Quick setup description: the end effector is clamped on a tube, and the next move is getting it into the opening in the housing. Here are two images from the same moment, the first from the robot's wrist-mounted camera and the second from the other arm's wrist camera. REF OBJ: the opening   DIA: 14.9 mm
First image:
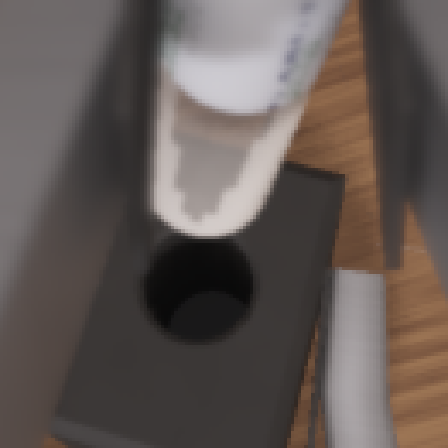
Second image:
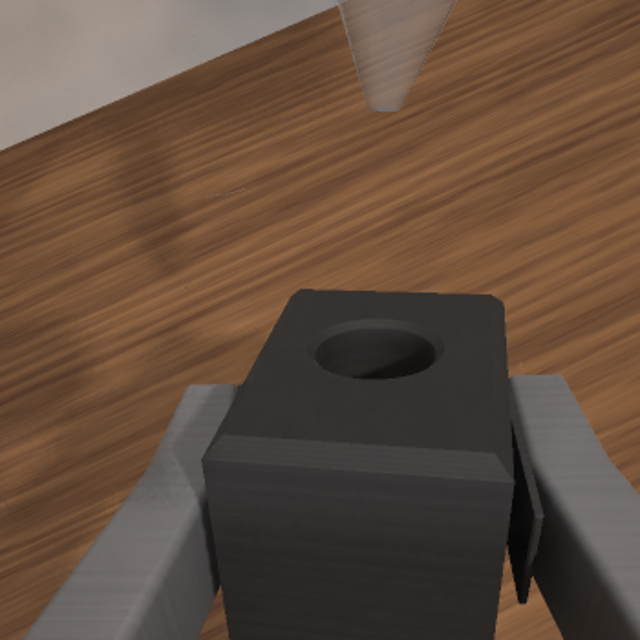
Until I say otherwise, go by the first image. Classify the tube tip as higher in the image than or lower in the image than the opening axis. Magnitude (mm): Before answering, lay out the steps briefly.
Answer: Tip at [198, 201], opening at [197, 281]
Gap along the axis ≈ 26.3 mm
Pushed straight in, it lands at [208, 248]
Its miss has a component of 32.7 px up in the image
Scale that way ≈ 7.52 px/mm
Offset = 32.7 / 7.52 = 4.3 mm
Final answer: 4.3 mm higher
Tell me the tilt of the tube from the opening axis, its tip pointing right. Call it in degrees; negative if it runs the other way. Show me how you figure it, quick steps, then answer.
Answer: Tip at [198, 201]
50 mm back along its center line: [237, 48]
If it were straight, that would be at [169, 60]
The difference has a component of 68.2 px right
At about 11.76 px/mm, that's 68.2 / 11.76 = 5.8 mm
Its tail end leans asin(5.8 / 50) = 7° that way, so its tip points left
Final answer: -7
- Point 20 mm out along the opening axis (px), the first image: [188, 250]
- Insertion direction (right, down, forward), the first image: [0.07, 0.42, 0.90]
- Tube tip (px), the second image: [383, 109]
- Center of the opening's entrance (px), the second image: [375, 346]
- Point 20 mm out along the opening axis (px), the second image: [375, 179]
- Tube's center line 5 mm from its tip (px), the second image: [388, 57]
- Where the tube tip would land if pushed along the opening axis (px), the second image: [381, 330]
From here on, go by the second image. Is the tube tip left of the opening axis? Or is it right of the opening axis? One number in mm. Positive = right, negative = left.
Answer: 0.8
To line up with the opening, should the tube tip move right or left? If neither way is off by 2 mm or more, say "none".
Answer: none
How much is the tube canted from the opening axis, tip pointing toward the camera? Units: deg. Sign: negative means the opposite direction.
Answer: 2
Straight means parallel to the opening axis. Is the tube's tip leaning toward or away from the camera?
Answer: It's leaning toward the camera.
